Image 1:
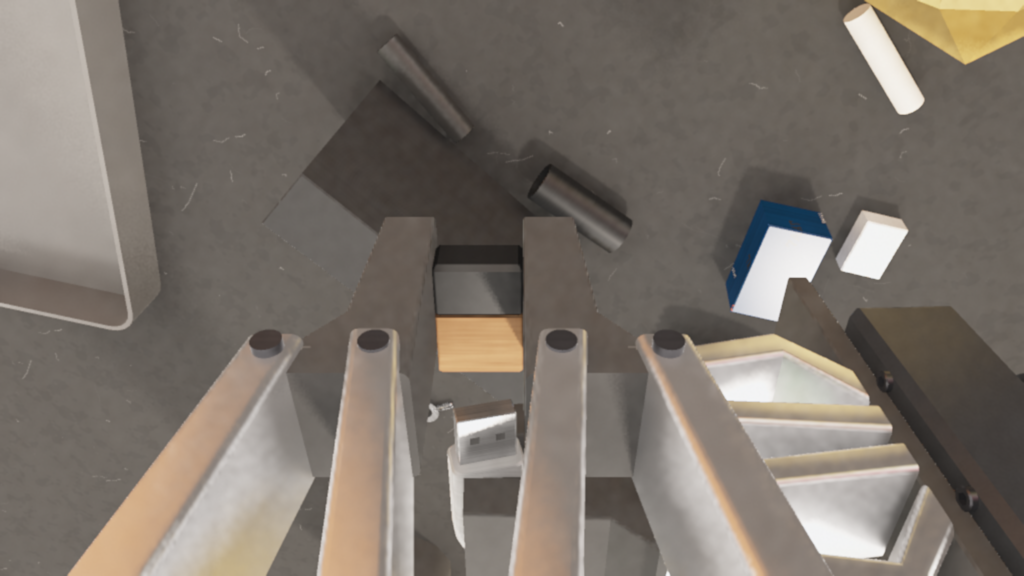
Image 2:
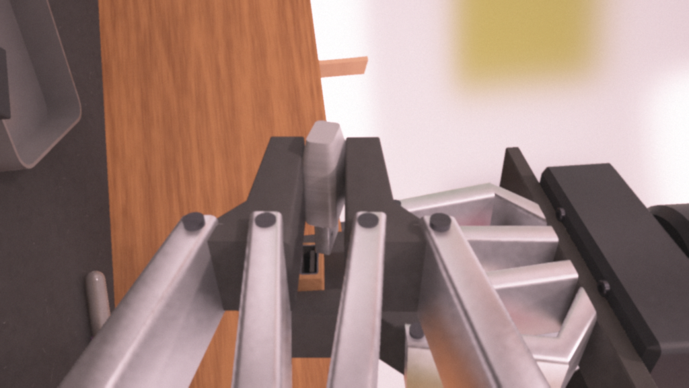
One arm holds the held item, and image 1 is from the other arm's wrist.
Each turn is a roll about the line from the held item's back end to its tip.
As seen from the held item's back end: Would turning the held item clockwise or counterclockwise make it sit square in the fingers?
Counterclockwise
